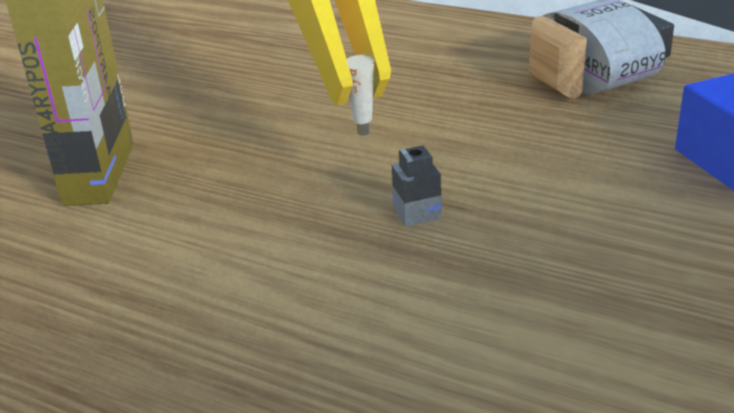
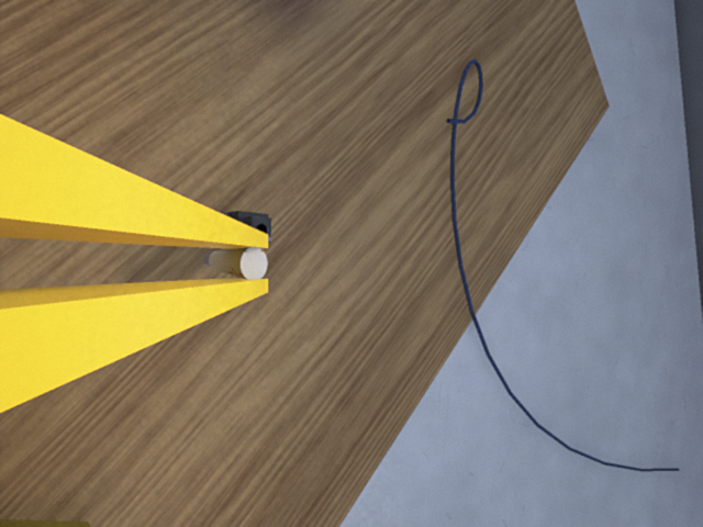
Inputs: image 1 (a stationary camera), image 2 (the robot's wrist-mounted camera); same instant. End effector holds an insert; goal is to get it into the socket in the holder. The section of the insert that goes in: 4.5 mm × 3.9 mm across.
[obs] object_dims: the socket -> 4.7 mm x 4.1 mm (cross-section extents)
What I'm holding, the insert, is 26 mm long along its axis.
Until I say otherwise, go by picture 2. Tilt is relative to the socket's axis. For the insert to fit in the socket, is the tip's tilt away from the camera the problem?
No
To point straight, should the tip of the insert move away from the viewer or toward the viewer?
away
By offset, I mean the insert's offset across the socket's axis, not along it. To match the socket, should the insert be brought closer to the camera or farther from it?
Farther
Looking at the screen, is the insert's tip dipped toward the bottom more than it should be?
No
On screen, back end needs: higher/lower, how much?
Higher, 2°
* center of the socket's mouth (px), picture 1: (415, 152)
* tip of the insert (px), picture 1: (363, 132)
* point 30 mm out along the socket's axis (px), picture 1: (413, 66)
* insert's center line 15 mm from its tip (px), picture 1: (360, 93)
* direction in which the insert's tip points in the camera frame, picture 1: [0.05, 0.79, 0.61]
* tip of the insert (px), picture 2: (208, 260)
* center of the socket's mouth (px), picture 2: (261, 229)
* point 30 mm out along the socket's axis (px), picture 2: (311, 226)
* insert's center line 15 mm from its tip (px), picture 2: (233, 262)
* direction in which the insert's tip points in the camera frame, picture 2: [-0.69, -0.05, 0.72]
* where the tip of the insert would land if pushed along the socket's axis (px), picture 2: (208, 260)
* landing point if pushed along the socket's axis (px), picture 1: (363, 133)
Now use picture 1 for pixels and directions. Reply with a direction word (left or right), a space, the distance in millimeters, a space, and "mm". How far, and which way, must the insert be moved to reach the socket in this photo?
right 16.6 mm
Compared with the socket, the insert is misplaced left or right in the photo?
Left
